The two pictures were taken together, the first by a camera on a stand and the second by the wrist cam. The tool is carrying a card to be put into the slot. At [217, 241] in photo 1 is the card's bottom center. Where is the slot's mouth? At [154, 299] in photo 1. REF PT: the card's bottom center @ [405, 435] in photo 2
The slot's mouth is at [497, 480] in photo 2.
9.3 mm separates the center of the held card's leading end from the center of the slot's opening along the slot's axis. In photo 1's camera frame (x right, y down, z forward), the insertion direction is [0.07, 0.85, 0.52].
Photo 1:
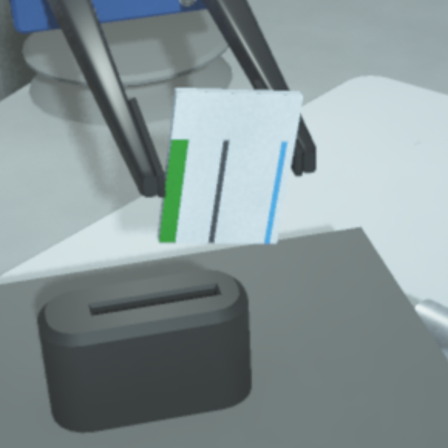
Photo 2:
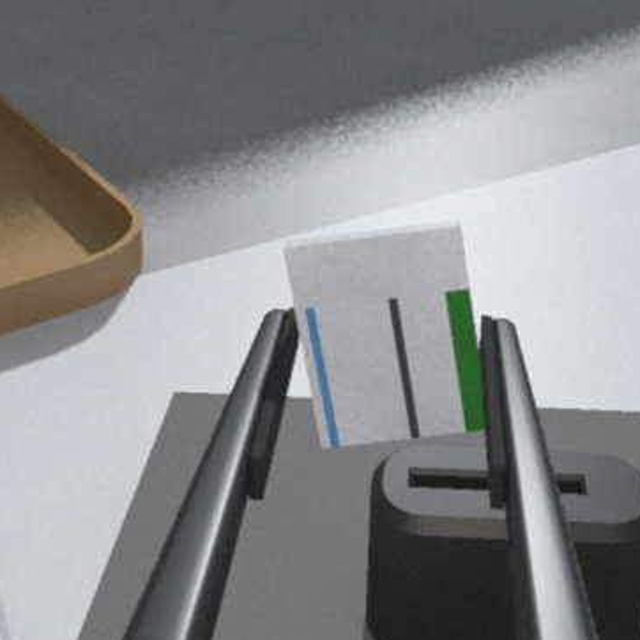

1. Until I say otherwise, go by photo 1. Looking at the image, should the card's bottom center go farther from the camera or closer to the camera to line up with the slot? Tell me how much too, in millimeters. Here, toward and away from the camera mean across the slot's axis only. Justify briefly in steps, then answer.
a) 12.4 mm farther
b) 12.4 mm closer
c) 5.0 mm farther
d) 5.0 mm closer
Photo 1: bottom at [217, 241], slot at [154, 299]
Photo 2: bottom at [405, 435], slot at [497, 480]
Let g be the gap along the axis, d the offset away from photo 1's camera, and s the offset to the right in photo 1
s ≈ 13.1 mm
In photo 1 it looks 10.3 mm out along the axis: 0.83 g + 0.56 d - 0.02 s = 10.3
In photo 2 it looks 4.5 mm out along the axis: 0.78 g - 0.63 d + 0.03 s = 4.5
Solving: g = 9.3 mm, d = 5.0 mm
So: d
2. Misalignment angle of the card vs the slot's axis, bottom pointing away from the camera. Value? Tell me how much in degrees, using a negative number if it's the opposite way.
-2
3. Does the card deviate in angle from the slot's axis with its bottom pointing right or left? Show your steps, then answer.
Bottom at [217, 241]
30 mm back along its center line: [238, 101]
If it were straight, that would be at [209, 103]
The difference has a component of 29.1 px right
At about 5.41 px/mm, that's 29.1 / 5.41 = 5.4 mm
Its top leans asin(5.4 / 30) = 10° that way, so its bottom points left
So: left
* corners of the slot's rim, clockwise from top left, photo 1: [92, 305], [214, 285], [217, 293], [94, 313]
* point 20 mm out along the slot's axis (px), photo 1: [147, 212]
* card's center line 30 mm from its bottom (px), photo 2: [374, 246]
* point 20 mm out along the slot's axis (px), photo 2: [505, 362]
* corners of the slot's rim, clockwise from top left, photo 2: [412, 470], [579, 477], [582, 491], [412, 484]
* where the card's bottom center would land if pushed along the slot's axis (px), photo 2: [403, 490]
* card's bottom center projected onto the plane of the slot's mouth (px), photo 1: [219, 280]
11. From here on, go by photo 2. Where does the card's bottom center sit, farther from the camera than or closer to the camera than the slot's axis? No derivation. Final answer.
closer
